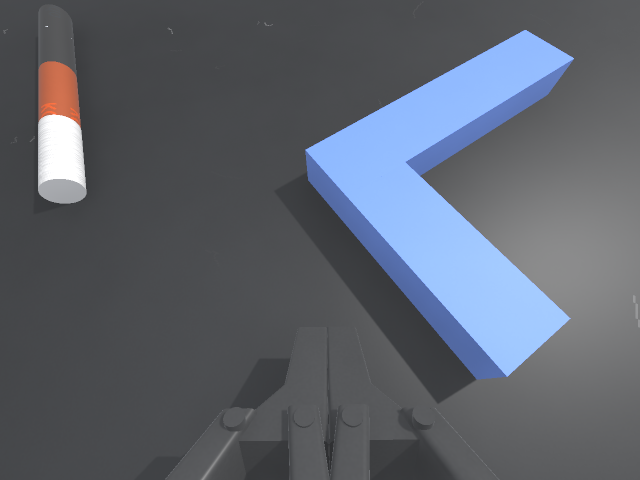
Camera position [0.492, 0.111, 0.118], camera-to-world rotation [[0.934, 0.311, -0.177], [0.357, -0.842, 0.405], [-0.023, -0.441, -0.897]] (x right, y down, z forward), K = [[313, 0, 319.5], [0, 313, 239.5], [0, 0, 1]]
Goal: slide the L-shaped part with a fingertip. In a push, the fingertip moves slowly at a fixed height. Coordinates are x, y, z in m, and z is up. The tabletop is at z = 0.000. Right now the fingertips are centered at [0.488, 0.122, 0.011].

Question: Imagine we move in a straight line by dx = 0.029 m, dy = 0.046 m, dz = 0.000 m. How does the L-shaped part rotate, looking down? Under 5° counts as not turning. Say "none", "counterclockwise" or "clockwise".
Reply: counterclockwise

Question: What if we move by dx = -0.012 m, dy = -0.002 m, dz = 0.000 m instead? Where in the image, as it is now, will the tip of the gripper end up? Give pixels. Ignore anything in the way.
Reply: [290, 345]

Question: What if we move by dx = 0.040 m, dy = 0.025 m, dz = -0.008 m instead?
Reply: [459, 327]

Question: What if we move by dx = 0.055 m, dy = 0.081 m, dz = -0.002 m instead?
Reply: [527, 204]

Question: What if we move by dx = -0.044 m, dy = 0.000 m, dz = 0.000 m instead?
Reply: [207, 305]
